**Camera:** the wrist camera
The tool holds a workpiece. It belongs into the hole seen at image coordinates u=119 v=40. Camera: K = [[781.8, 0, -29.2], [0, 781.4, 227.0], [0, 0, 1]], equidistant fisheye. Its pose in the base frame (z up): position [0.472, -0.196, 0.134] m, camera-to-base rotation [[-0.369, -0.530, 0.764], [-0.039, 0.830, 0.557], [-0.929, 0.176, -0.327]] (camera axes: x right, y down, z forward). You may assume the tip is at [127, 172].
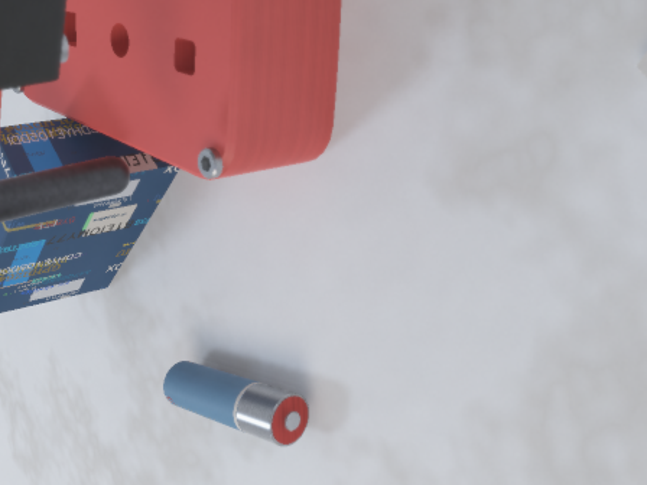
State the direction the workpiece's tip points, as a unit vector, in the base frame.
[0.00, -0.06, -1.00]
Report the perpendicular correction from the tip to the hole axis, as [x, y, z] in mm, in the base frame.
[32.6, -17.1, 0.0]
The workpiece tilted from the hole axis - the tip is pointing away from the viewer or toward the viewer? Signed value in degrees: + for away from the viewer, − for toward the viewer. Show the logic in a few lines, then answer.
Tip at [127, 172]
20 mm back along its center line: [44, 191]
If it were straight, that would be at [44, 186]
The difference has a component of 1.2 px away from the viewer
At about 2.1 px/mm, that's 1.2 / 2.1 = 0.6 mm
Its tail end leans asin(0.6 / 20) = 2° that way, so its tip points toward the viewer
Answer: -2
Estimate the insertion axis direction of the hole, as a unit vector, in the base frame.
[0.00, 0.00, -1.00]
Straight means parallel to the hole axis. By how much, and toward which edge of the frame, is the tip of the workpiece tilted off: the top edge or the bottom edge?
3° toward the top edge
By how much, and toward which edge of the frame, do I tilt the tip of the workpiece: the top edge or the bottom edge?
3° toward the bottom edge
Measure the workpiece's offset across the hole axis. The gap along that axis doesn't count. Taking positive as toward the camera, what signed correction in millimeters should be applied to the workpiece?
-20.8 mm
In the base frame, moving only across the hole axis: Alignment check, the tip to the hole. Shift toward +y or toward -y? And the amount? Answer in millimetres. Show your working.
Move toward the bottom of the picture ≈ -30.4 mm, along [-0.47, 0.88, 0.00]
Move away from the viewer ≈ 20.8 mm, along [0.88, 0.47, 0.00]
y: -30.4 × 0.88 + 20.8 × 0.47 = -17.0 mm
Answer: -y, 17.0 mm
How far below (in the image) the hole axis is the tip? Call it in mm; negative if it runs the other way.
30.4
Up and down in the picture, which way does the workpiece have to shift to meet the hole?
Up
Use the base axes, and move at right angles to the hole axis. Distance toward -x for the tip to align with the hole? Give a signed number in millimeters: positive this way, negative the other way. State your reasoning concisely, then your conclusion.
Move toward the bottom of the picture ≈ -30.4 mm, along [-0.47, 0.88, 0.00]
Move away from the viewer ≈ 20.8 mm, along [0.88, 0.47, 0.00]
x: -30.4 × -0.47 + 20.8 × 0.88 = 32.6 mm
Answer: -32.6
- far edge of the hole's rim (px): [110, 42]
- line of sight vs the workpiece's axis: 61 degrees
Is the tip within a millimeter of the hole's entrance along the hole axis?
no
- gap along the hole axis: 15.4 mm
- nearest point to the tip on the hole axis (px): [64, 44]
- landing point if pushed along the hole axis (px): [184, 162]
